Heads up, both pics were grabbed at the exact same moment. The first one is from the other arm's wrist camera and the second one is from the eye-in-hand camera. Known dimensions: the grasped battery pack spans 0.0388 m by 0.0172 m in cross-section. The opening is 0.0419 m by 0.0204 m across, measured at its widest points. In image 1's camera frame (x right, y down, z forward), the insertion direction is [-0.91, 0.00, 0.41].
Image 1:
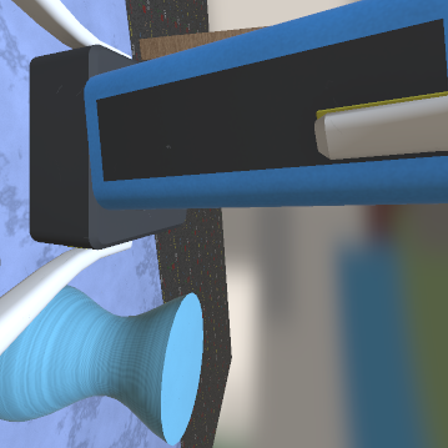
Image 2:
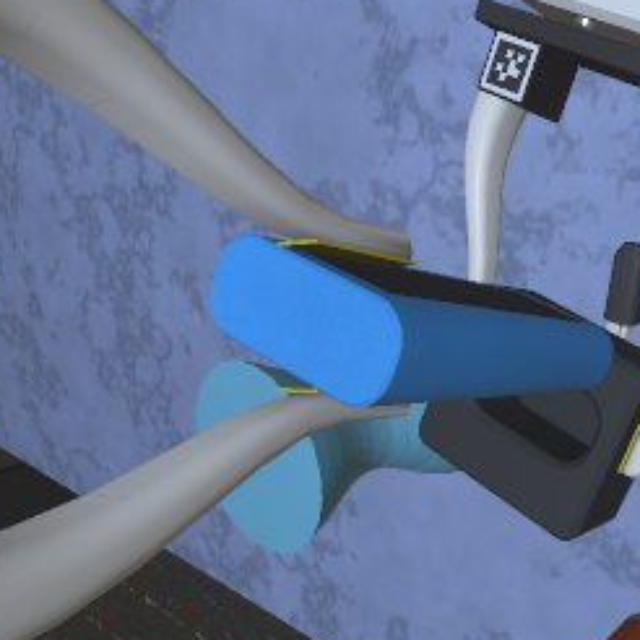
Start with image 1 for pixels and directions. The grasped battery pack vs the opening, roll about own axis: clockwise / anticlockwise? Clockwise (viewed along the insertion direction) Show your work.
Across its tip, its midline runs from [105, 79] to [116, 207]
Matched to the opening, that would run from [107, 80] to [114, 207]
So it's rolled about 3° anticlockwise
Answer: anticlockwise
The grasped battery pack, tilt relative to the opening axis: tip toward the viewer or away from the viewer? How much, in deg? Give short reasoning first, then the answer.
Tip at [110, 143]
50 mm back along its center line: [273, 119]
If it were straight, that would be at [277, 136]
The difference has a component of 2.7 px toward the viewer
At about 1.17 px/mm, that's 2.7 / 1.17 = 2.3 mm
Its rear end leans asin(2.3 / 50) = 3° that way, so its tip points away from the viewer
Answer: away, 3 deg
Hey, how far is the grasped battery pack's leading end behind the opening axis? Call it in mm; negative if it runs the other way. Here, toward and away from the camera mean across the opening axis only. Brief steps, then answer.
Image 1: tip at [110, 143], opening at [145, 144]
Image 2: tip at [547, 338], opening at [528, 403]
Let g be the gap along the axis, d the offset away from image 1's camera, and s the offset downward in image 1
s ≈ -0.7 mm
In image 1 it looks -9.9 mm out along the axis: 0.79 g + 0.61 d = -9.9
In image 2 it looks -16.6 mm across the axis (down is positive): 0.88 d - 0.47 s = -16.6
Solving: g = 2.3 mm, d = -19.2 mm
Answer: -19.2
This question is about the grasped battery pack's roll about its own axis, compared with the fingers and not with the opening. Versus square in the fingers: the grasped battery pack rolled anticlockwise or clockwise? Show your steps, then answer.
Across its tip, its midline runs from [105, 79] to [116, 207]
Square in the fingers, that would run from [84, 79] to [133, 198]
So it's rolled about 24° clockwise
Answer: clockwise
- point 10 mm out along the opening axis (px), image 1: [169, 143]
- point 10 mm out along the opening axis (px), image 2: [508, 406]
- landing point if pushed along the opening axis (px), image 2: [551, 339]
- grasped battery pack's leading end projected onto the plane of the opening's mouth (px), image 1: [104, 143]
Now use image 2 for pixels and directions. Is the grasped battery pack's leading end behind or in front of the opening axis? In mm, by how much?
in front, 8.3 mm
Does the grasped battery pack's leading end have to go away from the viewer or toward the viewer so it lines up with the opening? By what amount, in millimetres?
away, 8.3 mm
